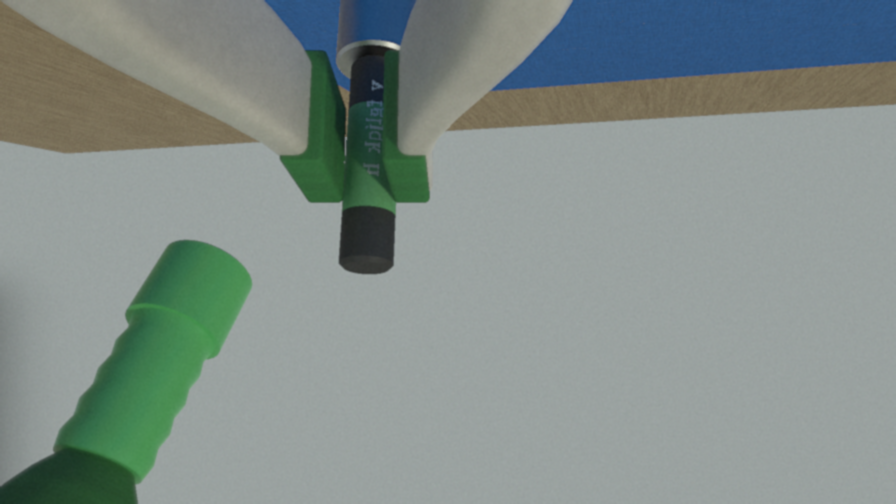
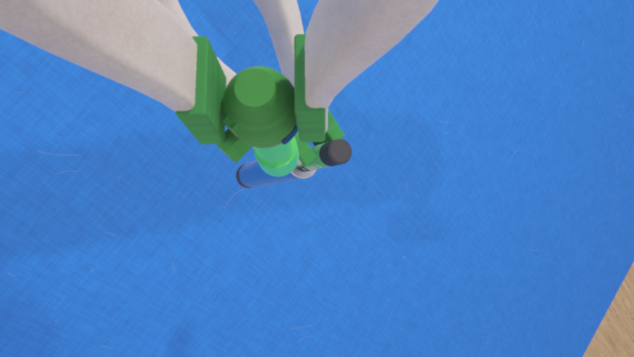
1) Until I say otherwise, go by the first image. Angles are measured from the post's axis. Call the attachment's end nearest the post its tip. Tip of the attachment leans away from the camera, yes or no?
Yes
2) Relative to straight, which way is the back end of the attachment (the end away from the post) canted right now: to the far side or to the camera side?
Camera side
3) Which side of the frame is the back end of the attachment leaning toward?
Left
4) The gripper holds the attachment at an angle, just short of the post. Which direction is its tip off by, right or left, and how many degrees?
Right, 17 degrees
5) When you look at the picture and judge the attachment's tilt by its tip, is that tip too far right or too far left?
The tip is too far right.
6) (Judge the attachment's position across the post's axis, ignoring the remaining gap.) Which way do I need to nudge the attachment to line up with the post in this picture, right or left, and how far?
Right, 27 mm
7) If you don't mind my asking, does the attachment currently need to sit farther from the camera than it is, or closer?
farther
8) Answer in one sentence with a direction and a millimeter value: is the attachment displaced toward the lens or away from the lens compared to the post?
It is displaced 8 mm toward the lens.
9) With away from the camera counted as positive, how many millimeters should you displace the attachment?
8 mm
